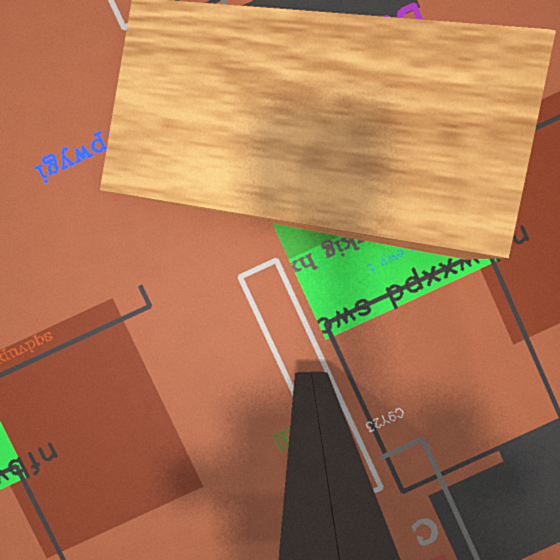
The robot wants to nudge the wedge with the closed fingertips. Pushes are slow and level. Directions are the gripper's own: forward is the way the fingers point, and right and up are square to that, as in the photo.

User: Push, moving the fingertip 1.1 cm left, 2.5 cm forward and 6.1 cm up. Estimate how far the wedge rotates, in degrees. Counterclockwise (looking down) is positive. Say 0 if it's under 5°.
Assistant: -21
